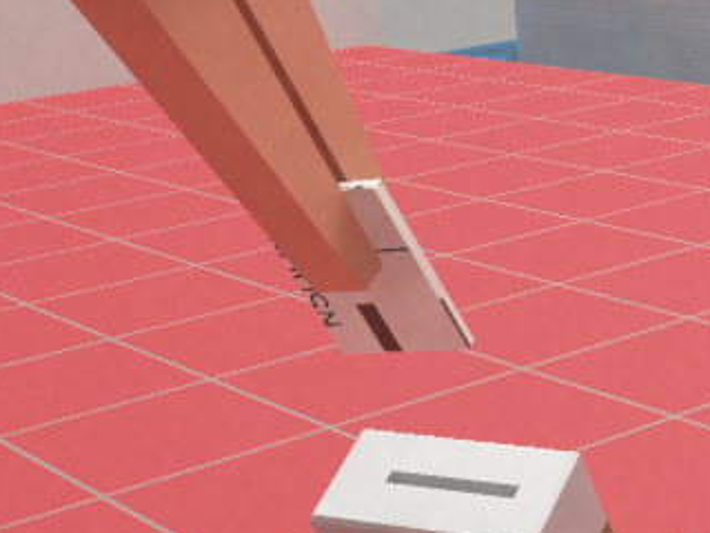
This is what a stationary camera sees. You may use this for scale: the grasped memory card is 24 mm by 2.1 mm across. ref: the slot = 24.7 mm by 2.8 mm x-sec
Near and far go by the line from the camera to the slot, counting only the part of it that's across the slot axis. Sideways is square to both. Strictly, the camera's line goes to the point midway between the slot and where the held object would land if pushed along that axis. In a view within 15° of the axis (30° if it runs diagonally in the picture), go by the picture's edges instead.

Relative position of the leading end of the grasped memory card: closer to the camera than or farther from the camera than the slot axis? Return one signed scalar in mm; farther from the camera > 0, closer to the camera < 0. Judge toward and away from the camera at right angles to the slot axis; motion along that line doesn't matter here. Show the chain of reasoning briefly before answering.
Leading end at (408, 347), slot at (451, 484)
Gap along the axis ≈ 29.2 mm
Pushed straight in, it lands at (466, 473)
Its miss has a component of 3.4 px farther from the camera
Scale that way ≈ 4.11 px/mm
Offset = 3.4 / 4.11 = 0.8 mm
So: 0.8
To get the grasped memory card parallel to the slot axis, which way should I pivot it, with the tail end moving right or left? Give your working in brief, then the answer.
Leading end at (408, 347)
10 mm back along its center line: (379, 300)
If it were straight, that would be at (386, 300)
The difference has a component of 6.5 px left
At about 6.64 px/mm, that's 6.5 / 6.64 = 1.0 mm
Its tail end leans asin(1.0 / 10) = 6° that way, so its leading end points right
So: right
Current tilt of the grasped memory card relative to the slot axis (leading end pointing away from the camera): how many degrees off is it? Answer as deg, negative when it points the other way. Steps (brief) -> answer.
Leading end at (408, 347)
10 mm back along its center line: (379, 300)
If it were straight, that would be at (386, 300)
The difference has a component of 3.6 px farther from the camera
At about 3.99 px/mm, that's 3.6 / 3.99 = 0.9 mm
Its tail end leans asin(0.9 / 10) = 5° that way, so its leading end points closer to the camera
So: -5
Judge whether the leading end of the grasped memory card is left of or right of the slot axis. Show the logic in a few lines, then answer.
Leading end at (408, 347), slot at (451, 484)
Gap along the axis ≈ 29.2 mm
Pushed straight in, it lands at (466, 473)
Its miss has a component of 18.4 px right
Scale that way ≈ 6.08 px/mm
Offset = 18.4 / 6.08 = 3.0 mm
So: right
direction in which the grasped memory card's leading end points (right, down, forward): [0.37, 0.69, 0.62]
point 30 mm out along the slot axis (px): (390, 355)
